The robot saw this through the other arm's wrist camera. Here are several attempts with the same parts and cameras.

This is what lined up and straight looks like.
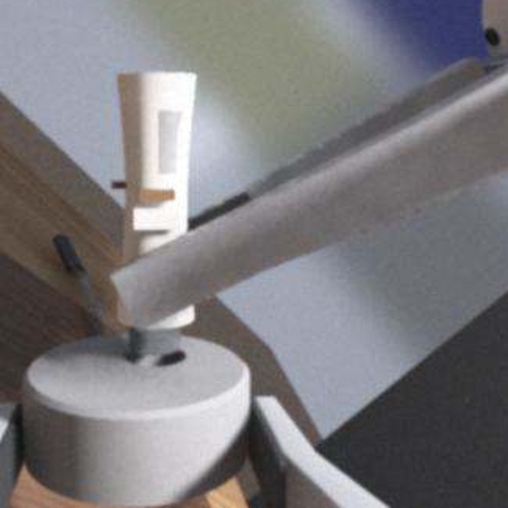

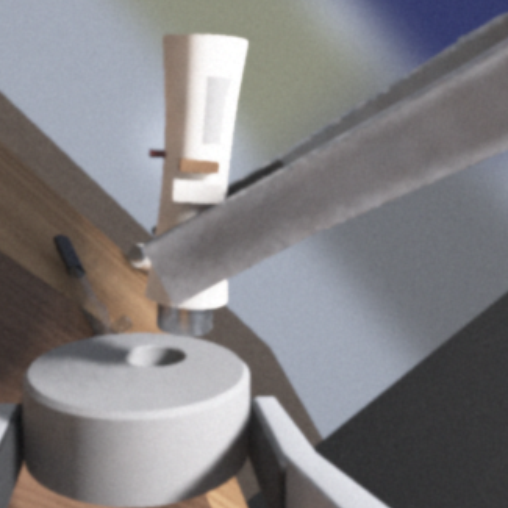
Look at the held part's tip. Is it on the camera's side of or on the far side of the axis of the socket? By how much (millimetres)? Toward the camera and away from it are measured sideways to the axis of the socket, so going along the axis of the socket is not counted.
Camera's side, 9.1 mm
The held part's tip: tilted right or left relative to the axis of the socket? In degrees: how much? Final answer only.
Left, 3.7 degrees
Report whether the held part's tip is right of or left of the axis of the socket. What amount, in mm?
Right, 6.5 mm
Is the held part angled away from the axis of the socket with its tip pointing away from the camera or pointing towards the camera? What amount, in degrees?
Away, 1.0 degrees
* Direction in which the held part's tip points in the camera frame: [-0.07, 0.99, 0.08]

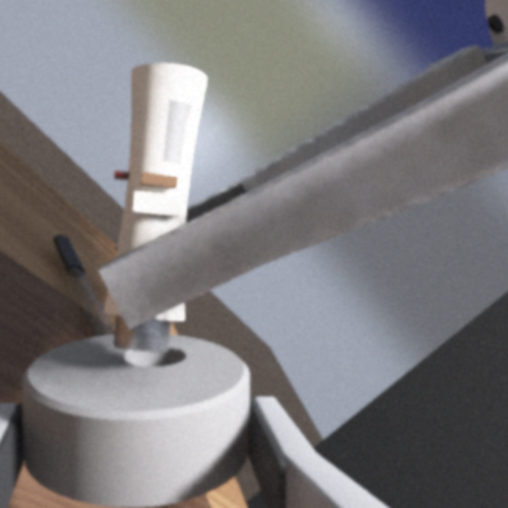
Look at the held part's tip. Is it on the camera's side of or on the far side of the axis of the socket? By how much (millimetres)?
Camera's side, 8.9 mm
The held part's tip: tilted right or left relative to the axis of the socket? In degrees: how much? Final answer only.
Left, 5.9 degrees
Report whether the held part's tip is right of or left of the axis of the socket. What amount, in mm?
Left, 3.3 mm
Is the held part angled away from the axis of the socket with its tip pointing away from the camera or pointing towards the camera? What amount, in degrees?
Towards, 14.3 degrees
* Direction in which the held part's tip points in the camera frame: [-0.09, 0.98, -0.19]

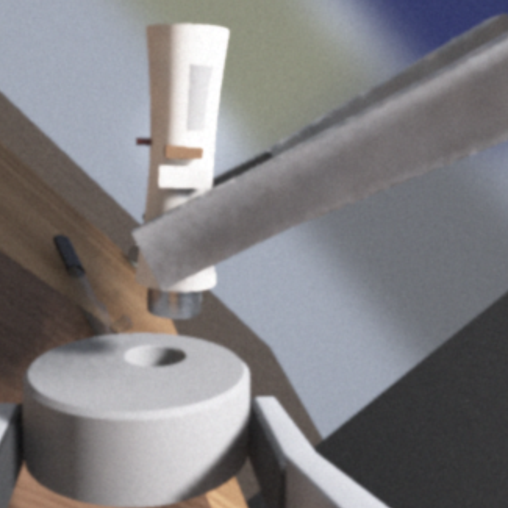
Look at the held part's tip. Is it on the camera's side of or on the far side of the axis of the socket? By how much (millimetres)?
Camera's side, 5.1 mm
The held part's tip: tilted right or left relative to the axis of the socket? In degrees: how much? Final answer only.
Left, 2.4 degrees
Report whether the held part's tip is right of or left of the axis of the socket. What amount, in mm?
Right, 4.2 mm
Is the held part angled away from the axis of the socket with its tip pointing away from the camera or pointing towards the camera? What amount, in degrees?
Away, 0.9 degrees
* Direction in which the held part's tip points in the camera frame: [-0.05, 1.00, 0.08]

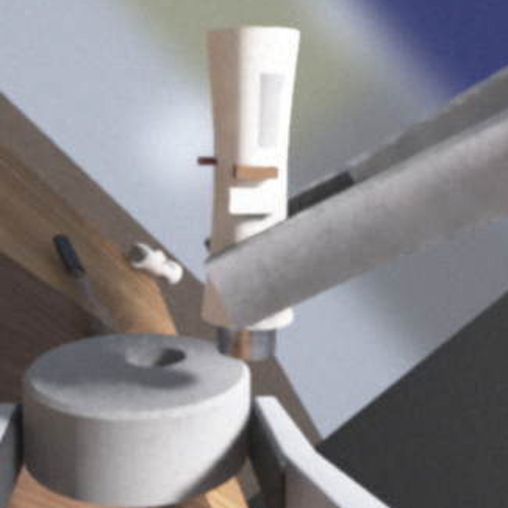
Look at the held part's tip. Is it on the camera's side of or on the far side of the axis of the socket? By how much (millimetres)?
Camera's side, 22.5 mm
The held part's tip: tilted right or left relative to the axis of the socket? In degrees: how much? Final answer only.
Left, 0.3 degrees
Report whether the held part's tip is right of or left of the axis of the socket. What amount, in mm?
Right, 19.8 mm
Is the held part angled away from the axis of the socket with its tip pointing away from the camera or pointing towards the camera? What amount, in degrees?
Away, 0.4 degrees
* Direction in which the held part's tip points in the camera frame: [-0.01, 1.00, 0.07]

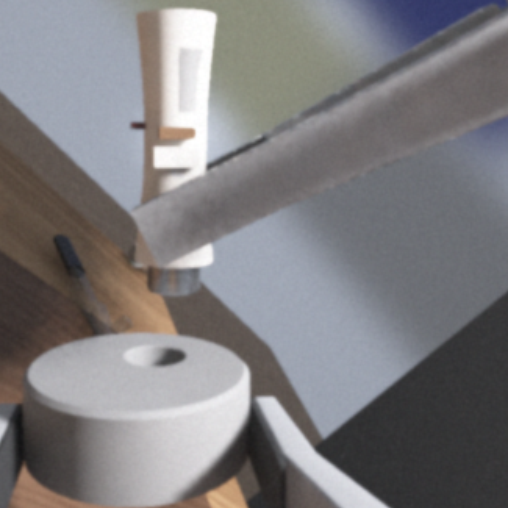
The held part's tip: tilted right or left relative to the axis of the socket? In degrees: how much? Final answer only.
Left, 0.2 degrees
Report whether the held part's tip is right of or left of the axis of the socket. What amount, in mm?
Right, 4.2 mm
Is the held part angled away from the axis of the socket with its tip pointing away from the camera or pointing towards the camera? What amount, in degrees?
0.0 degrees
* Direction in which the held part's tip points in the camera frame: [-0.01, 1.00, 0.06]

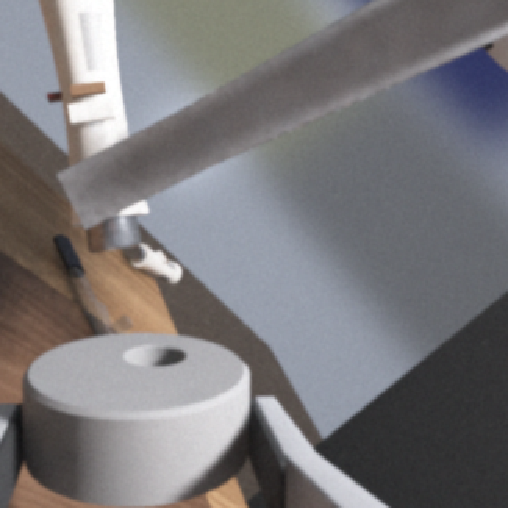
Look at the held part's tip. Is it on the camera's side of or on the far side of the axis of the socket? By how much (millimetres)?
Far side, 1.5 mm
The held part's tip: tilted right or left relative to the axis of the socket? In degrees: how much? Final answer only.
Right, 9.3 degrees
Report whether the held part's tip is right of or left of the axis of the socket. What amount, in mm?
Left, 9.4 mm
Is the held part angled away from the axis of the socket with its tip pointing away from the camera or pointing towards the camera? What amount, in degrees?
Towards, 12.2 degrees
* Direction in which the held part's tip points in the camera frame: [0.17, 0.98, -0.14]

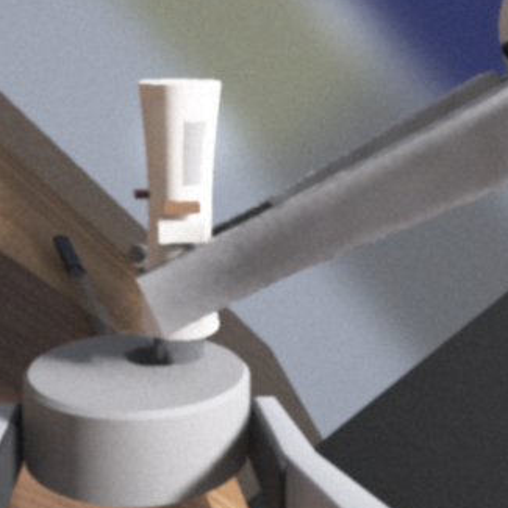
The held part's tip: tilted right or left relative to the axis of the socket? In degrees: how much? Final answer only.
Right, 0.4 degrees
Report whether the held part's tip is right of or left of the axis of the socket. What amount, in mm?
Right, 5.7 mm
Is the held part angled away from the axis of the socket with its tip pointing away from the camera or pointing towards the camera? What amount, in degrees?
Away, 5.3 degrees
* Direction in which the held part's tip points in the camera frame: [0.00, 0.99, 0.15]
